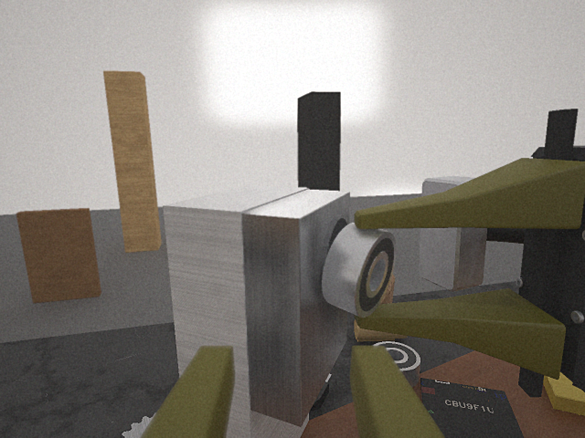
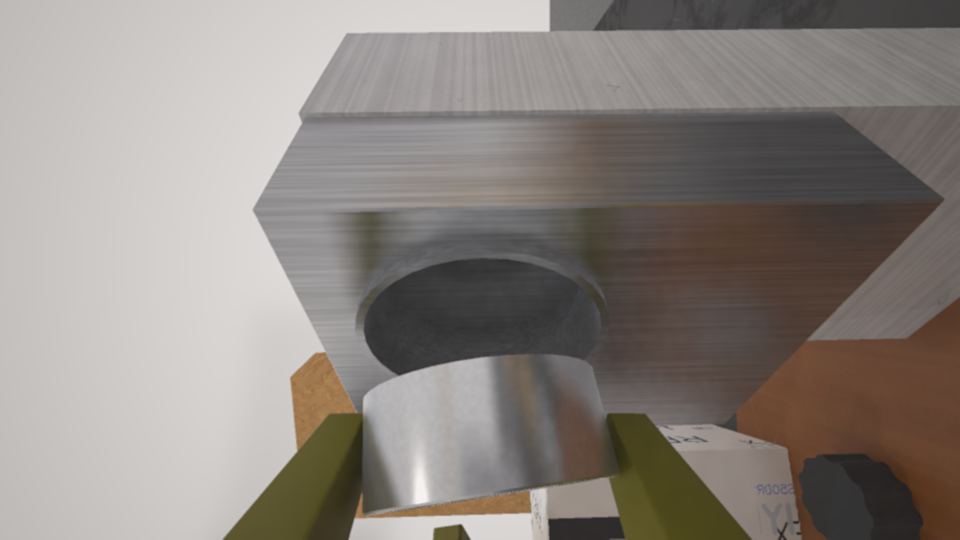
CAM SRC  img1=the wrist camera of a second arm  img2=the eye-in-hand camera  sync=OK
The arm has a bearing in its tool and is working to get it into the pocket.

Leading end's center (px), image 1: [345, 263]
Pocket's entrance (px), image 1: [339, 258]
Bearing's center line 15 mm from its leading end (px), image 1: [376, 274]
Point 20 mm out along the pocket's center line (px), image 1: [381, 263]
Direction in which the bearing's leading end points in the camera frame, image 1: [-0.78, -0.23, 0.58]
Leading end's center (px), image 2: [480, 391]
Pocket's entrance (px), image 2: [483, 339]
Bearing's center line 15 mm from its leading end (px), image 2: [492, 489]
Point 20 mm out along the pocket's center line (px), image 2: [486, 466]
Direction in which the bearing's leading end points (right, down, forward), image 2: [-0.14, -0.86, 0.49]
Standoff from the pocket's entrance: 5.3 mm
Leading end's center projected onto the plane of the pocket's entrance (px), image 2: [479, 363]
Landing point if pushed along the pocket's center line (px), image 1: [334, 262]

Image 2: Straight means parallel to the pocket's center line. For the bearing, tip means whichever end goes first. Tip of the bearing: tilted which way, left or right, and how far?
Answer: 6° to the left

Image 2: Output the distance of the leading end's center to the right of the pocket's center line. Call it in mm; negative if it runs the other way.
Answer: -0.6

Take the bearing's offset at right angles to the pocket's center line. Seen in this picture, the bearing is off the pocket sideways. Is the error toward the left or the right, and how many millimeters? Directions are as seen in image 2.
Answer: Toward the left, 0.6 mm

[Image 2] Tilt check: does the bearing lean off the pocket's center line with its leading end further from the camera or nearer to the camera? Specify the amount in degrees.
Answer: Nearer, 14°

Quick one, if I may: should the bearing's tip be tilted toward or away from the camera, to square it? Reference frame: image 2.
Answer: Away

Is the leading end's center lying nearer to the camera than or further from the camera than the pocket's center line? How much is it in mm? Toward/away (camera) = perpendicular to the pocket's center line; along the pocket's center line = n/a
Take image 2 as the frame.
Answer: Further, 7.7 mm
